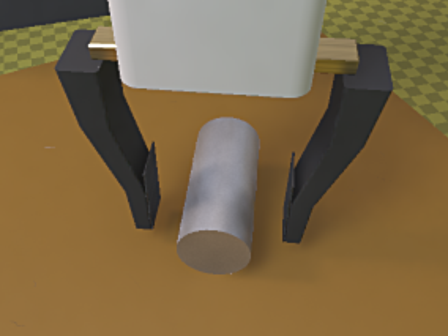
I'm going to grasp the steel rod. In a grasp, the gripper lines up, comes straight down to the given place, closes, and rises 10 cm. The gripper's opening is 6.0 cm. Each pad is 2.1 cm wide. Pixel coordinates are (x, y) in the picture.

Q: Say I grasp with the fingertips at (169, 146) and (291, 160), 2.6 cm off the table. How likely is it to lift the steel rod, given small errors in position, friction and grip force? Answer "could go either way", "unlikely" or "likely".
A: unlikely
